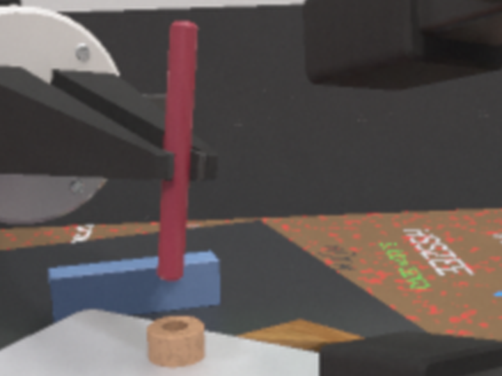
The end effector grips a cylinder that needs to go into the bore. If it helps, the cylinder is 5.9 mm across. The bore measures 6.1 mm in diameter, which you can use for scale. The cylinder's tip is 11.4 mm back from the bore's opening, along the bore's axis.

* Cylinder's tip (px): x=170, y=278
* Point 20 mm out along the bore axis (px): x=170, y=241

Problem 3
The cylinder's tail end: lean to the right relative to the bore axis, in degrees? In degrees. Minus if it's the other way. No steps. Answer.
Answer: 6.3

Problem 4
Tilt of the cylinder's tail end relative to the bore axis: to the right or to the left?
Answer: Right
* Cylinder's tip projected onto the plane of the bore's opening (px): x=172, y=326
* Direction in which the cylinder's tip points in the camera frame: [-0.07, 0.99, 0.14]

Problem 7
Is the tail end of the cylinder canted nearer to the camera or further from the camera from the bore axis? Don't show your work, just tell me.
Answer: Further

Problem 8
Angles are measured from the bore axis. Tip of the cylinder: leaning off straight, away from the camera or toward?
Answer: Toward
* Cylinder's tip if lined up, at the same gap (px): x=172, y=278
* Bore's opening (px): x=175, y=326
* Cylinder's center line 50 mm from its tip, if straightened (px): x=156, y=48
